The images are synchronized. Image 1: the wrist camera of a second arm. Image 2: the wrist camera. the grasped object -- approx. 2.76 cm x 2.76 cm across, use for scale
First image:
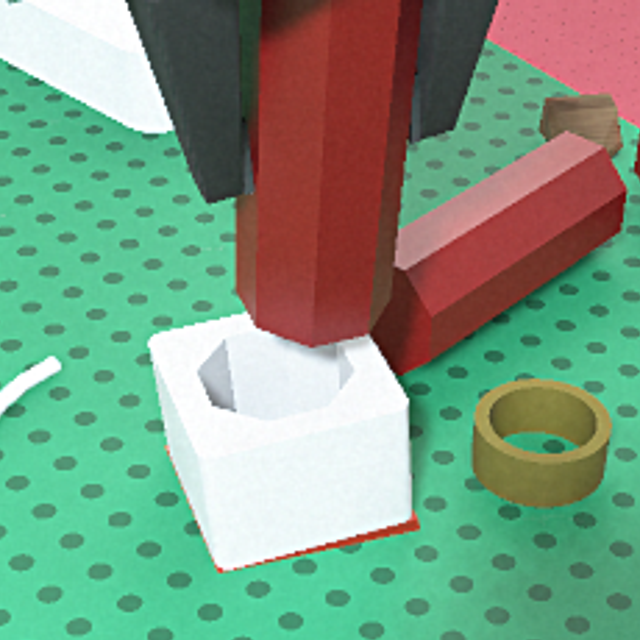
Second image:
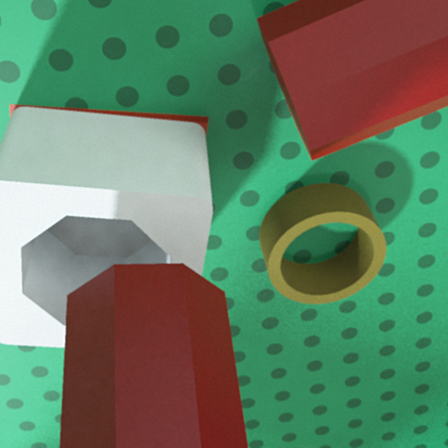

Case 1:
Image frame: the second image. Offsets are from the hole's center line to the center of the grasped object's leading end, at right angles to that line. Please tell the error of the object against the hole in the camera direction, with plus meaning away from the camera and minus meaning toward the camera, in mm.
-4 mm
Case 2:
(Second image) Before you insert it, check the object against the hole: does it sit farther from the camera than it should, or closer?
Closer
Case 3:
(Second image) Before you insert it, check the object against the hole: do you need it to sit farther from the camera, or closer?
Farther
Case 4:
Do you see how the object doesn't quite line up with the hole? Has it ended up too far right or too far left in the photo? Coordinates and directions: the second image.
It's ended up too far right.
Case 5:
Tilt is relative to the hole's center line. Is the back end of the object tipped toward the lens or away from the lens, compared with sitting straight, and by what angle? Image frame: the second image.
Away from the lens, 9°
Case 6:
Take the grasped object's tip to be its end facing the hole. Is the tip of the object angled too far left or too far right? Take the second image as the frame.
Too far left
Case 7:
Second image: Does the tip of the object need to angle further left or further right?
Further right
